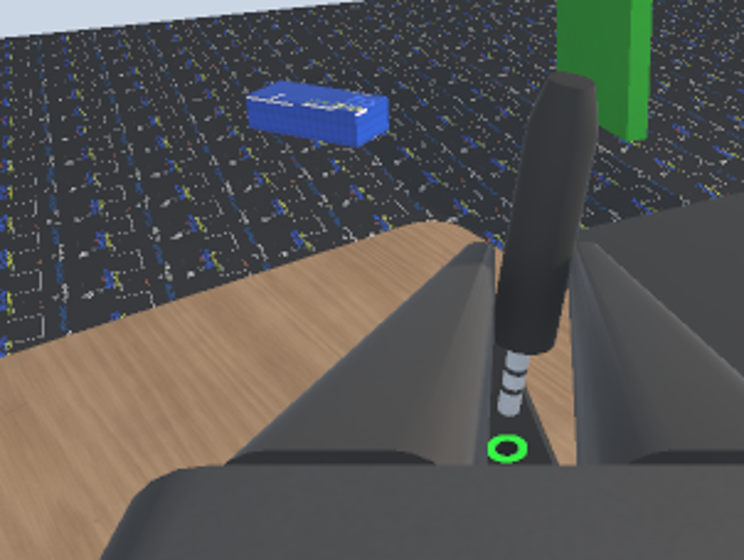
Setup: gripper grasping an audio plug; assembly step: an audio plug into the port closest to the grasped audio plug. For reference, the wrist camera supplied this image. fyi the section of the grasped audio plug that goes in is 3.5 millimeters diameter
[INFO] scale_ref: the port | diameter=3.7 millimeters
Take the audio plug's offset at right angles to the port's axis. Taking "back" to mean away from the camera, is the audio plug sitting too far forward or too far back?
too far back

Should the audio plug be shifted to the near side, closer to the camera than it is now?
Yes

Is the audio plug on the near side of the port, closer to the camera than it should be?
No

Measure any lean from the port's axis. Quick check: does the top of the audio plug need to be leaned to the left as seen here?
Yes.

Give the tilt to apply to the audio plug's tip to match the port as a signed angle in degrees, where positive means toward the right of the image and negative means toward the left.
+10°
